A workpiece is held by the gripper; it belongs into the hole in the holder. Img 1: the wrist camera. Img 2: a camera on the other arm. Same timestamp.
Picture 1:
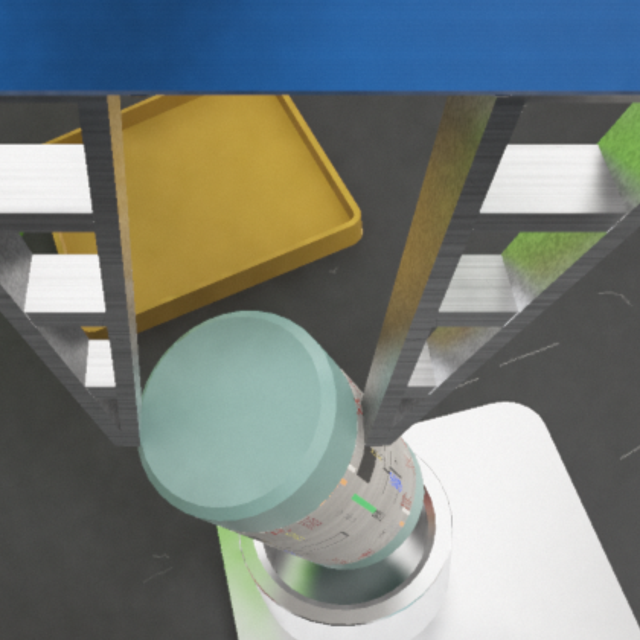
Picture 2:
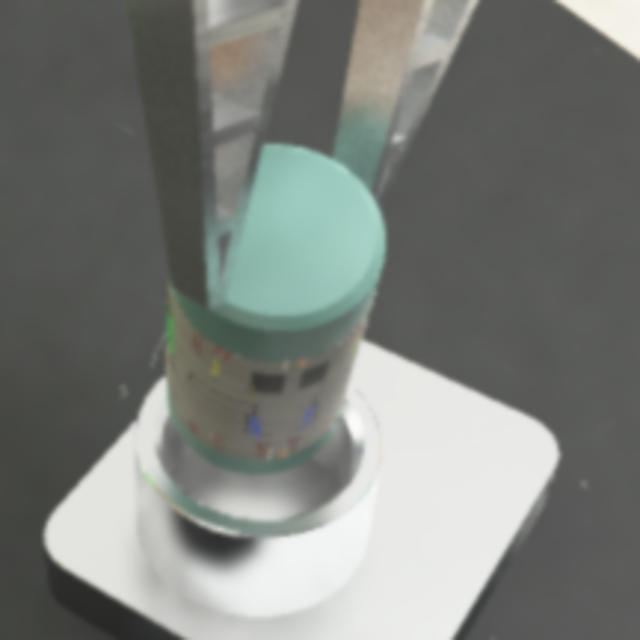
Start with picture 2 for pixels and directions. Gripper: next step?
Tilt the workpiece's tail end 18° farther from the camera, pivoting on its bottom. Shift the workpiece 2 mm right and 5 mm closer to the camera. Then push it straight in.
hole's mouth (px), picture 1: [341, 522]
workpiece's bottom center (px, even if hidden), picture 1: [347, 493]
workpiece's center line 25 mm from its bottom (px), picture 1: [316, 471]
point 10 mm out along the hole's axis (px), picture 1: [338, 506]
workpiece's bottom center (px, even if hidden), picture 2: [253, 395]
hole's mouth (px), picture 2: [258, 435]
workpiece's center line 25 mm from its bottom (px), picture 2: [260, 347]
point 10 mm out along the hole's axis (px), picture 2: [260, 406]
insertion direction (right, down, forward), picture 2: [-0.01, 0.75, 0.66]
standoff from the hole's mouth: 8 mm
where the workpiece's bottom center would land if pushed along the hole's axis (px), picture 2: [251, 419]
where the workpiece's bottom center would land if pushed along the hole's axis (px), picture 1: [349, 506]
